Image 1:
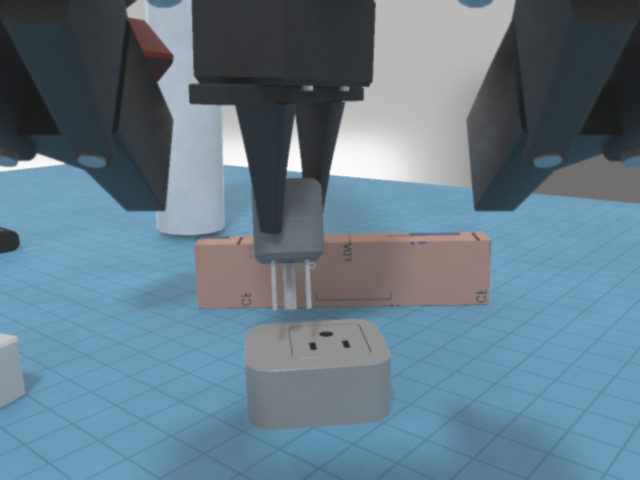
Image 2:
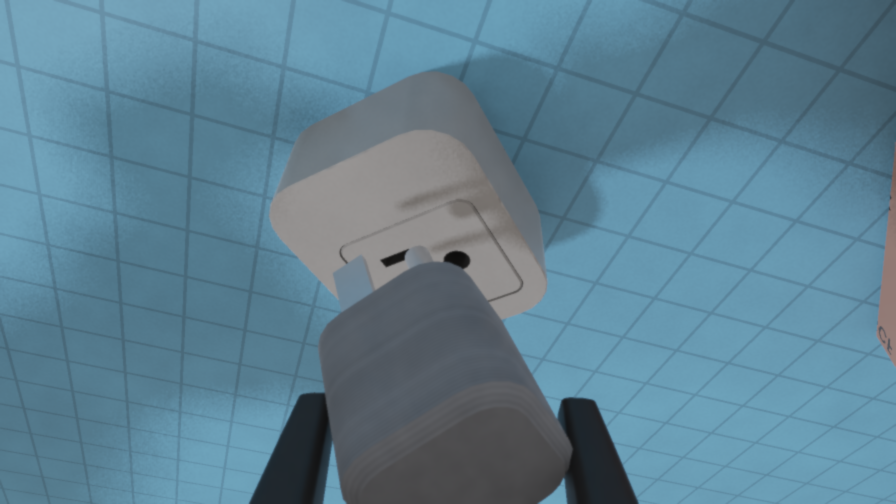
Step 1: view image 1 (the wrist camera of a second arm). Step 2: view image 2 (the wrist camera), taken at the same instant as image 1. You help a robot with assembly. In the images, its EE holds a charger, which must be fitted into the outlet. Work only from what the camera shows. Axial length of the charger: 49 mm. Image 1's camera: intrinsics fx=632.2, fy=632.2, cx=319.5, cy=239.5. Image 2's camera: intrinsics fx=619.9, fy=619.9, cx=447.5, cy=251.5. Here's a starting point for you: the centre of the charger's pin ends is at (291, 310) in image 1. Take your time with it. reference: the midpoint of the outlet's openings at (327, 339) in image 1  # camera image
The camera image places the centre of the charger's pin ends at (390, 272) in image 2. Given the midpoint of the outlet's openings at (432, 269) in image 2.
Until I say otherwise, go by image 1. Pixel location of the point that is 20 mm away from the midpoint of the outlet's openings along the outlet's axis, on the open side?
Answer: (326, 290)
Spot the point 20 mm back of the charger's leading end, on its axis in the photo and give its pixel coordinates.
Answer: (289, 257)
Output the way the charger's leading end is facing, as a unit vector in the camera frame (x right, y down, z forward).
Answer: [0.05, 0.99, -0.11]
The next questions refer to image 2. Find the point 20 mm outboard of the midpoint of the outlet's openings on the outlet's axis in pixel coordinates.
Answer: (427, 342)
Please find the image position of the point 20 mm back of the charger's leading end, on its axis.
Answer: (415, 340)
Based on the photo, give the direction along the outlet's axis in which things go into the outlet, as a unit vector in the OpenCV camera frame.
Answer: [0.03, -0.68, 0.73]
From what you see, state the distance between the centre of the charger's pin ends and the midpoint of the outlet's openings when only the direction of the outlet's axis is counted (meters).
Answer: 0.0131 m
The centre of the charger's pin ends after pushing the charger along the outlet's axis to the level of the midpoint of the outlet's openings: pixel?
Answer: (397, 226)
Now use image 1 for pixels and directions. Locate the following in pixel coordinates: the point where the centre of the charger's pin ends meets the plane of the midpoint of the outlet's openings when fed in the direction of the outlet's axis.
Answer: (292, 342)
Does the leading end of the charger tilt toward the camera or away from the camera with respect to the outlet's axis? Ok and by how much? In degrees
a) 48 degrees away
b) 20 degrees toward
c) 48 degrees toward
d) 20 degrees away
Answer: b
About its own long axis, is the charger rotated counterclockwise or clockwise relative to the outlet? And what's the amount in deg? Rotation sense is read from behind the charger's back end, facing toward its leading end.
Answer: 0 degrees
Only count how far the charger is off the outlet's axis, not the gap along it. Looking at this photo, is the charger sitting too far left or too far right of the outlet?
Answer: It's sitting too far left.
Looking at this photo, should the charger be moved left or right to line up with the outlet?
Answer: It should be moved right.
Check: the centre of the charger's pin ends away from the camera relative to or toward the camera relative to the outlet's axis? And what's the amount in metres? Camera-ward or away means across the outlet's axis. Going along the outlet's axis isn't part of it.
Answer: Toward, 0.0016 m
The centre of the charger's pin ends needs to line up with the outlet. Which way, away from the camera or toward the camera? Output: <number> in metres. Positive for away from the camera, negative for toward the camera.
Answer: 0.0016
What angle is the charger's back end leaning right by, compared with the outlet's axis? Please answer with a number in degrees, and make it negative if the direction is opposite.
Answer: -1
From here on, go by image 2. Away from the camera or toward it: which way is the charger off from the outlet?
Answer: toward
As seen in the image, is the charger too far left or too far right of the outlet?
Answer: Too far left
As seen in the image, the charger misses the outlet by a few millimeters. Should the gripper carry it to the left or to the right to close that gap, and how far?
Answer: To the right, 8.4 mm
